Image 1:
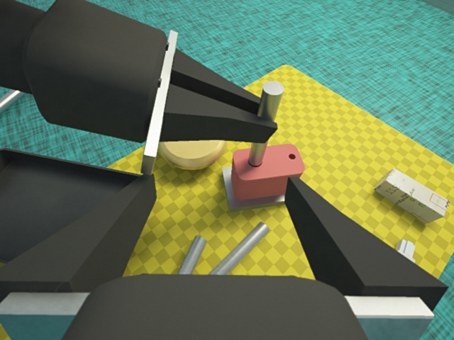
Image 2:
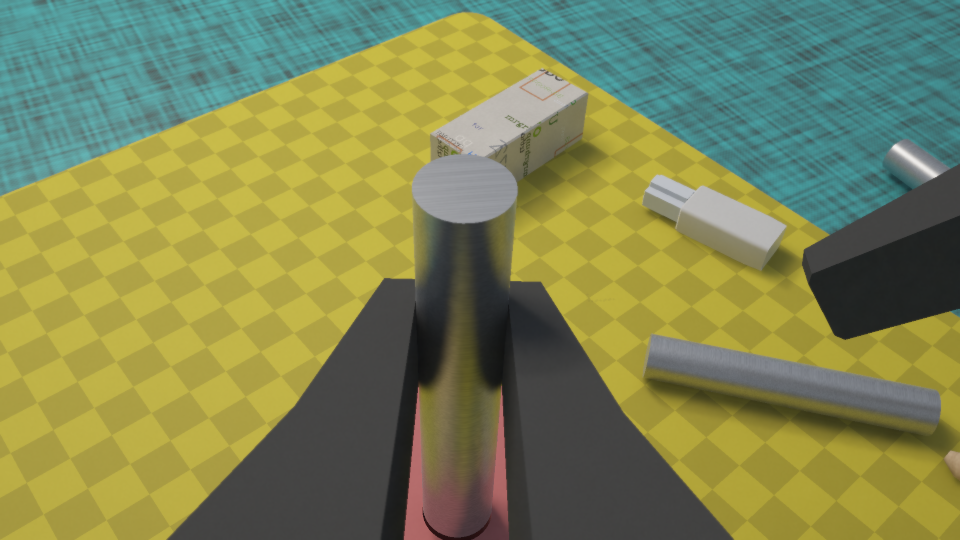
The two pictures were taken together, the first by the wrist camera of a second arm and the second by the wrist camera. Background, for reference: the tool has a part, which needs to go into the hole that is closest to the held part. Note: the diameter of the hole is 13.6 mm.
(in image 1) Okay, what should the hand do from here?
It's lined up and straight, so push it straight in.

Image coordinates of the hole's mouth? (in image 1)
[255, 161]

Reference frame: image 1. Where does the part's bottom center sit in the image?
[255, 159]

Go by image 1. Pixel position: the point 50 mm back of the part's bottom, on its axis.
[264, 122]

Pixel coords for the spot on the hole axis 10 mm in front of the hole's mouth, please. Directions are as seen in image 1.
[256, 155]

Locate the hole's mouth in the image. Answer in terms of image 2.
[457, 509]

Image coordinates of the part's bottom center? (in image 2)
[457, 505]

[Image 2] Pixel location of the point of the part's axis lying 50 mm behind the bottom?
[461, 341]

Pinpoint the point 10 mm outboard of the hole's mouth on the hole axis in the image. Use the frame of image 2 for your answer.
[457, 483]

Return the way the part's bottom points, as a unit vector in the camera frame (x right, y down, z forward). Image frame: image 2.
[-0.03, 0.69, 0.72]

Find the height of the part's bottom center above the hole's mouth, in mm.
2.1 mm

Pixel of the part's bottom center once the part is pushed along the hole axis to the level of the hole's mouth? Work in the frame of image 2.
[457, 510]

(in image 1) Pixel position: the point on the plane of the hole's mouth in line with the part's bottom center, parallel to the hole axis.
[255, 161]
